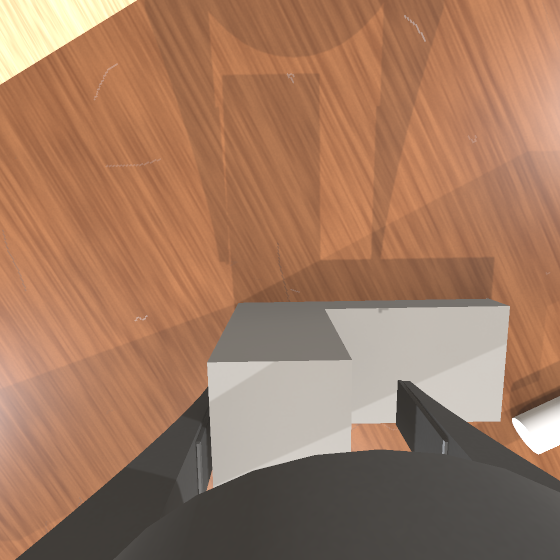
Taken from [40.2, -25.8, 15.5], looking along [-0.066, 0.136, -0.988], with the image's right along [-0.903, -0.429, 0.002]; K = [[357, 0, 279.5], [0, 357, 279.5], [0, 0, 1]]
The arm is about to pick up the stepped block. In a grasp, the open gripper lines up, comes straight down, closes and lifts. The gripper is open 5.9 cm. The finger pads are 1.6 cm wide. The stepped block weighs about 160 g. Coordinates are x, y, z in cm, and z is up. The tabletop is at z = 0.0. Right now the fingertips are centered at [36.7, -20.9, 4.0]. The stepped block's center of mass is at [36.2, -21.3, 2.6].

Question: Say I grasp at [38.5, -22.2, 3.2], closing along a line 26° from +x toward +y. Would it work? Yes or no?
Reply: Yes
